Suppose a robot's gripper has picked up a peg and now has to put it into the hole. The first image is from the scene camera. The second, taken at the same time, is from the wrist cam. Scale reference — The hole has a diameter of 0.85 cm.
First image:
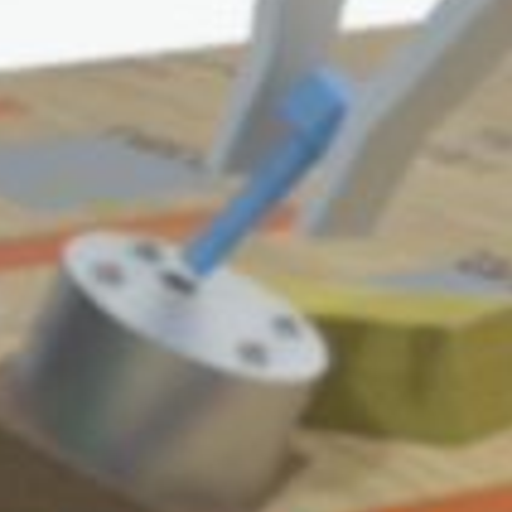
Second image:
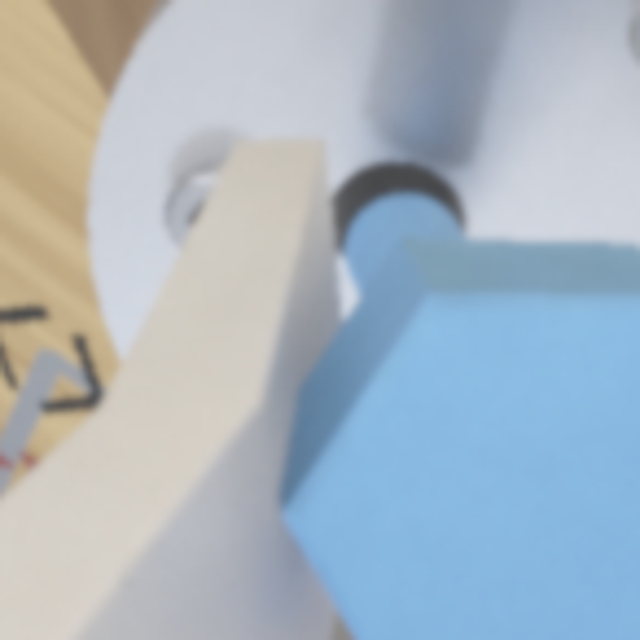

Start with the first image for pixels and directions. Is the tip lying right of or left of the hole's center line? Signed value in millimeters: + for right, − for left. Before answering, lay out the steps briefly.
Tip at x=191, y=266, hole at x=179, y=282
Gap along the axis ≈ 4.0 mm
Pushed straight in, it lands at x=182, y=284
Its miss has a component of 3.9 px right
Scale that way ≈ 5.36 px/mm
Offset = 3.9 / 5.36 = 0.7 mm
Answer: +0.7
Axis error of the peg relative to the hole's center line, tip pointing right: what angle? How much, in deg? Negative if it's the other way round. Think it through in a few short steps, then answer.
Tip at x=191, y=266
30 mm back along its center line: x=302, y=150
If it were straight, that would be at x=257, y=124
The difference has a component of 51.6 px right
At about 5.39 px/mm, that's 51.6 / 5.39 = 9.6 mm
Its tail end leans asin(9.6 / 30) = 19° that way, so its tip points left
Answer: -19
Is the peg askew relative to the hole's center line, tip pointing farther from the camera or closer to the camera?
closer
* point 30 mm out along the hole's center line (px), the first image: x=245, y=141
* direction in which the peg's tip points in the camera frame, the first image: [-0.69, 0.72, 0.03]
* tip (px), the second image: x=404, y=251
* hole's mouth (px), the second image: x=397, y=222
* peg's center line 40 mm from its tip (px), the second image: x=532, y=484
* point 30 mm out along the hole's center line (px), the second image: x=349, y=515
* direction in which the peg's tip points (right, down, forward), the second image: [-0.32, -0.24, 0.92]
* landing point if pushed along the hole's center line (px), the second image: x=409, y=219
